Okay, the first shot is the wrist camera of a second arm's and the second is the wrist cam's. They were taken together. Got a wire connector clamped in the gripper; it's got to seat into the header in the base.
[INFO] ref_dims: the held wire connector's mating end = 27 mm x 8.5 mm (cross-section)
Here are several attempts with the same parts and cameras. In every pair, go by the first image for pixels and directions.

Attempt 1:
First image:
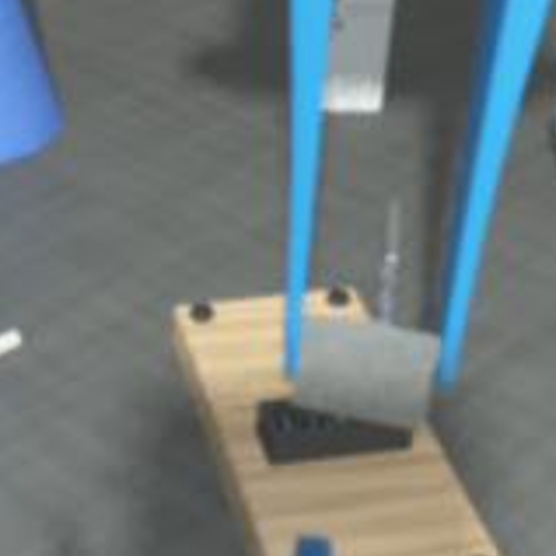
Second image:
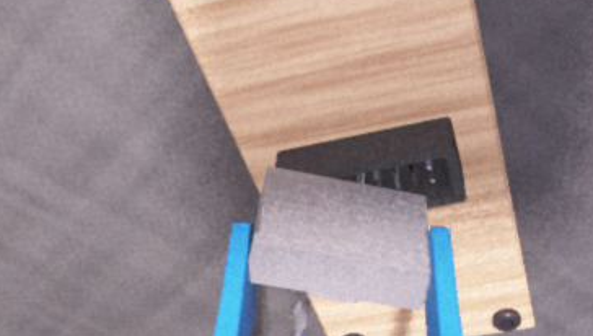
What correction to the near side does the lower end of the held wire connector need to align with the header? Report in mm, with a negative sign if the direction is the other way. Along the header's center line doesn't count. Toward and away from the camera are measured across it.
1.8

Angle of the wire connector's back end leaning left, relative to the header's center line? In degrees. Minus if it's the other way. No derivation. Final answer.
0

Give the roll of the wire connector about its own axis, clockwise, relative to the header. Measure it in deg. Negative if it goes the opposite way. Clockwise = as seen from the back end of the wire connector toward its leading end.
29

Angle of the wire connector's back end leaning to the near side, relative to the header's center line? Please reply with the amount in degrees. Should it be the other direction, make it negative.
0
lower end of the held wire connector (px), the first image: [359, 406]
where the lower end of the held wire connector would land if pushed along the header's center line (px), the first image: [359, 407]
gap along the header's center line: 0.2 mm

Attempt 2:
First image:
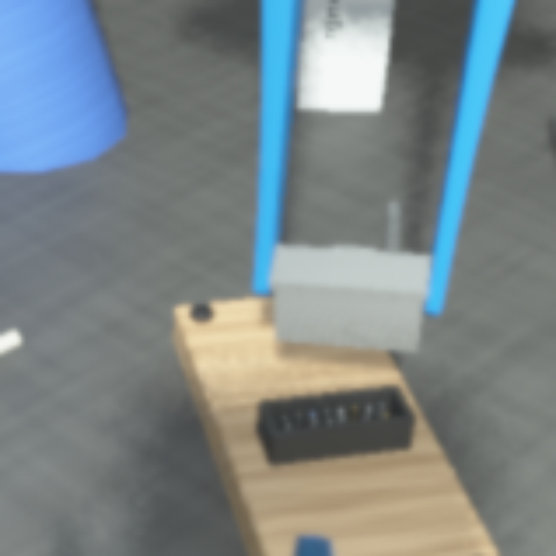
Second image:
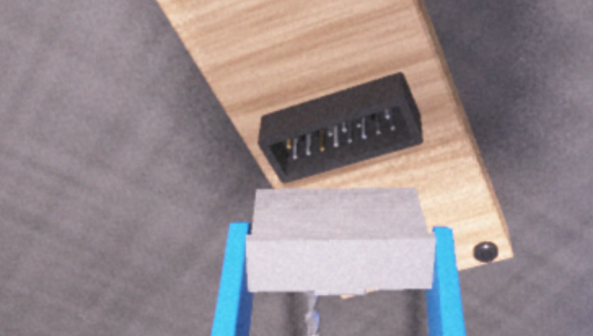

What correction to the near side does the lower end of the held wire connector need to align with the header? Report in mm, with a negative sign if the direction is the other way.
-5.0

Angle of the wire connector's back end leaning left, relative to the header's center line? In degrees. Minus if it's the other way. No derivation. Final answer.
3

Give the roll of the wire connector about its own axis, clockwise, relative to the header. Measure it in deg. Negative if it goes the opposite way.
23

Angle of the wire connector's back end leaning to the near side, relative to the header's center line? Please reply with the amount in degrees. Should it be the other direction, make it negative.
16
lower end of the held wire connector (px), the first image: [348, 330]
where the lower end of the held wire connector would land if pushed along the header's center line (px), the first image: [336, 424]
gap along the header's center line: 23.8 mm

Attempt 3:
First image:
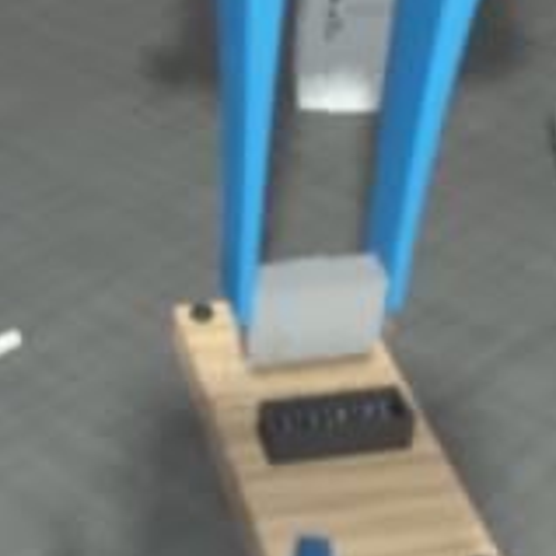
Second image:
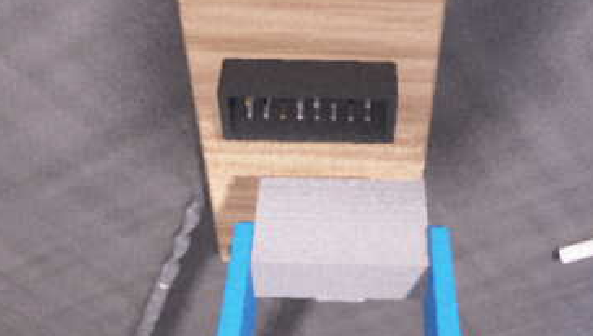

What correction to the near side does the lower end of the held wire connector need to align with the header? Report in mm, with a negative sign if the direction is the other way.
2.4

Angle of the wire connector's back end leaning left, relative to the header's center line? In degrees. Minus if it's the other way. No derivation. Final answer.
0

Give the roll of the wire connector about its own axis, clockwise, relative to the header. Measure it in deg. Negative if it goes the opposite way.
0

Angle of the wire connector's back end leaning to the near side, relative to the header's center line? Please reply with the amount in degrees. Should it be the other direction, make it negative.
1
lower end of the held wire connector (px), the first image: [306, 346]
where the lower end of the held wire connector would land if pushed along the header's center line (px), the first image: [301, 399]
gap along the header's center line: 13.6 mm

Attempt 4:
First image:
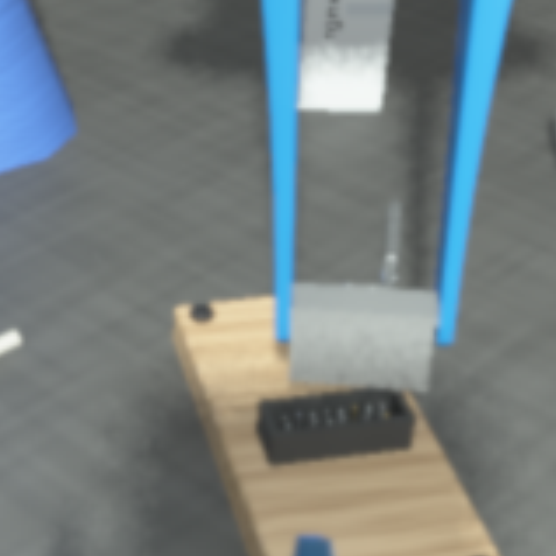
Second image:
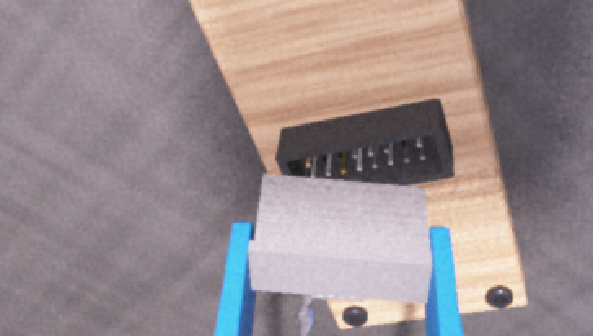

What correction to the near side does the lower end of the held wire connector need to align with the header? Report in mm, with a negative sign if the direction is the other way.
-2.6

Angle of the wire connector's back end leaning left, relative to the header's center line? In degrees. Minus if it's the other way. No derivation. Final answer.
3

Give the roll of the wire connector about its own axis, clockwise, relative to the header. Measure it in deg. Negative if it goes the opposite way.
22

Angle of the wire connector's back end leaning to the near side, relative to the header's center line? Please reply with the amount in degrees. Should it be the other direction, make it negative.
0
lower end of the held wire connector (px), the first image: [359, 374]
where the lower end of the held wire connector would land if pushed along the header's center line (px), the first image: [353, 419]
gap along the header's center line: 11.6 mm

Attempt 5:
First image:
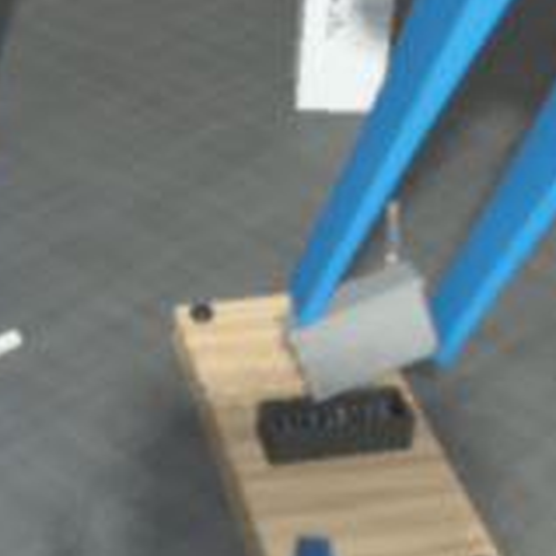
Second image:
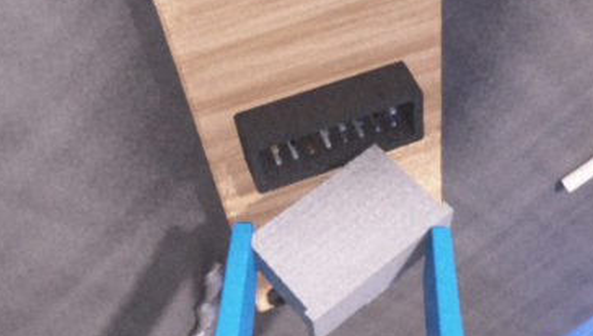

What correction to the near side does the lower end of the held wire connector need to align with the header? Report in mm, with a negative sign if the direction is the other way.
6.1

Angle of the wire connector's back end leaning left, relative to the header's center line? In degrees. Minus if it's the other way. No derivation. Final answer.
22

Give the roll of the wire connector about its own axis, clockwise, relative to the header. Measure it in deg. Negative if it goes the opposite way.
0

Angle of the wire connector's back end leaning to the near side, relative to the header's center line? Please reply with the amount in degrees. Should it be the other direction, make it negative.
-1
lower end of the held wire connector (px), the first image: [370, 367]
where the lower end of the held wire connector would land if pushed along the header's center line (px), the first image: [366, 395]
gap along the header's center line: 7.2 mm

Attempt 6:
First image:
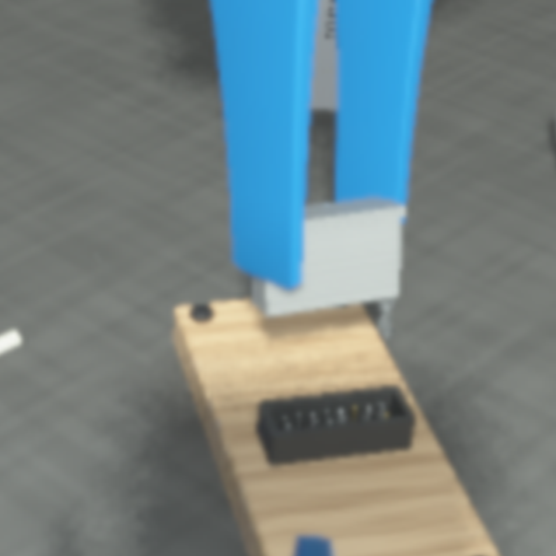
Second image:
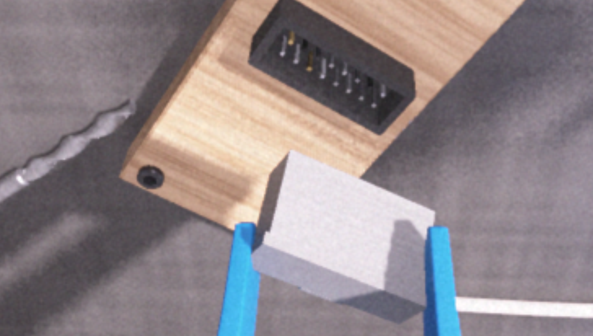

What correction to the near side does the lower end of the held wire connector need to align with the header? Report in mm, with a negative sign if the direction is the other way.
-1.3

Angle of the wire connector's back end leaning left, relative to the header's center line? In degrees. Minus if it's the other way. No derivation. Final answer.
6

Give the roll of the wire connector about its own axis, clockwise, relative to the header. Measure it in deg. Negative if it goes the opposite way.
-5

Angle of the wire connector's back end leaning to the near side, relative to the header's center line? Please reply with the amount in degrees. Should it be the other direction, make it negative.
-15
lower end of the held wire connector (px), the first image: [325, 300]
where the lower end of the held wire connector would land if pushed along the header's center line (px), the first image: [312, 411]
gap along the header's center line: 27.6 mm
